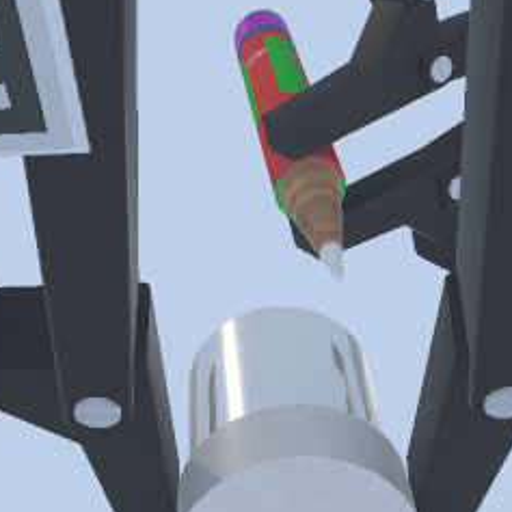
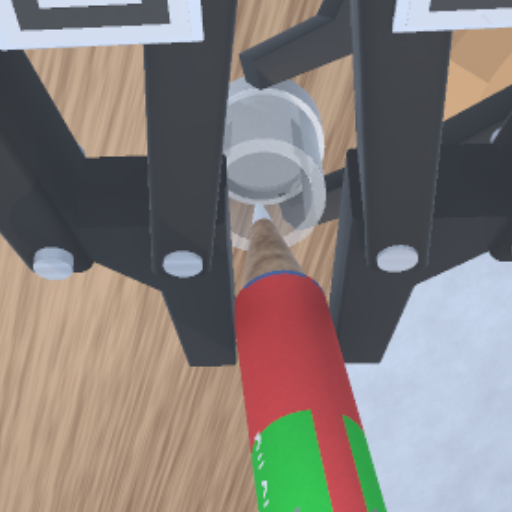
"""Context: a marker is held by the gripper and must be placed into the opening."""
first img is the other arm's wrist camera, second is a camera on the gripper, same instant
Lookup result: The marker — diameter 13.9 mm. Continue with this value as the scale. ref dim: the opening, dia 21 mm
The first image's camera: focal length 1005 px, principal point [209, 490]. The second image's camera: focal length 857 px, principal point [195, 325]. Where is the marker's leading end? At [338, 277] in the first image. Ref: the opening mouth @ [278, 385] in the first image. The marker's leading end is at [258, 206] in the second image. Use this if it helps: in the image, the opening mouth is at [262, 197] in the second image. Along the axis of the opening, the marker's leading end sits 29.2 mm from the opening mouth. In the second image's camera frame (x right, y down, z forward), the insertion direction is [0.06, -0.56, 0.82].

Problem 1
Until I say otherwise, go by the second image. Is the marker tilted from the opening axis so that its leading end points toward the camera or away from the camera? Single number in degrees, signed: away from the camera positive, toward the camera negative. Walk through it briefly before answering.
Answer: If it were straight, the marker would be seen about 26° from end-on
It's seen about 29° from end-on
Its rear end leans 29 - 26 = 3° away from the camera, so its leading end points toward the camera
So: -3
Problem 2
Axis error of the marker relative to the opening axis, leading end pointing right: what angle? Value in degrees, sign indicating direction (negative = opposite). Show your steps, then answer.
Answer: Leading end at [258, 206]
50 mm back along its center line: [296, 391]
If it were straight, that would be at [260, 379]
The difference has a component of 36.1 px right
At about 7.71 px/mm, that's 36.1 / 7.71 = 4.7 mm
Its rear end leans asin(4.7 / 50) = 5° that way, so its leading end points left
So: -5
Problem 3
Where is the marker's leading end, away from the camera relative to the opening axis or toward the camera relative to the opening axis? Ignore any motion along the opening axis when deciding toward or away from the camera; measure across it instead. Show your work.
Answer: The second image: leading end at [258, 206], opening at [262, 197]
The first image: leading end at [338, 277], opening at [278, 385]
Let g be the gap along the axis, d the offset away from the second image's camera, and s the offset to the right in the second image
s ≈ -0.8 mm
In the second image it looks 1.5 mm out along the axis: 0.43 g + 0.9 d = 1.5
In the first image it looks 17.0 mm out along the axis: 0.55 g - 0.12 d + 0.82 s = 17.0
Solving: g = 29.4 mm, d = -12.4 mm
So: Toward
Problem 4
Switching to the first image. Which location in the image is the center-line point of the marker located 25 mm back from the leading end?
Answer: [315, 206]
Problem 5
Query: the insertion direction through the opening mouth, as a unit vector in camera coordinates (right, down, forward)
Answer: [0.01, 0.63, -0.77]
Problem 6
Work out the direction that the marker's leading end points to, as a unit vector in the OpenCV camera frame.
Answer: [0.08, 0.69, -0.72]
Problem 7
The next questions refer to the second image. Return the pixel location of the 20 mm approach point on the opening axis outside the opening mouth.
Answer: [263, 243]
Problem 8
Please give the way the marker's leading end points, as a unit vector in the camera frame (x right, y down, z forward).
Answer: [-0.04, -0.59, 0.80]
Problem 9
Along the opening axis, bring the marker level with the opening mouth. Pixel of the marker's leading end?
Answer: [258, 143]
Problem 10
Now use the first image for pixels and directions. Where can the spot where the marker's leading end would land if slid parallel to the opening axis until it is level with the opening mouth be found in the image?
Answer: [361, 369]
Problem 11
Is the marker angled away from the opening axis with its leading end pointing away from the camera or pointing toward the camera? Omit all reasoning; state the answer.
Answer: Away
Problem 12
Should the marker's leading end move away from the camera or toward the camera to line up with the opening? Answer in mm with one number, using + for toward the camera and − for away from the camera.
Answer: -0.1
